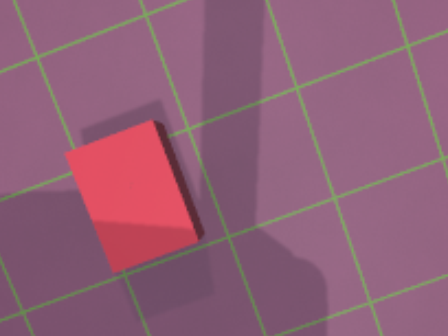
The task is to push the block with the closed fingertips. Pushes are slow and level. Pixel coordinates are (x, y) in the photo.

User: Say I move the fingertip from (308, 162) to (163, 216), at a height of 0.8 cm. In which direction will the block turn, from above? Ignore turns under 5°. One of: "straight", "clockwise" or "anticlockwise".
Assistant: clockwise
